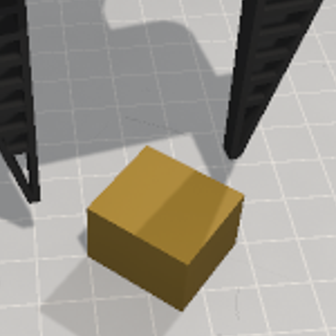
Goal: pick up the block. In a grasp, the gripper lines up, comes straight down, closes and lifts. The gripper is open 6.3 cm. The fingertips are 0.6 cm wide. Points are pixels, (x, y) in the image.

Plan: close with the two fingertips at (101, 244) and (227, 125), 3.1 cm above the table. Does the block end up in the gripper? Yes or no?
No
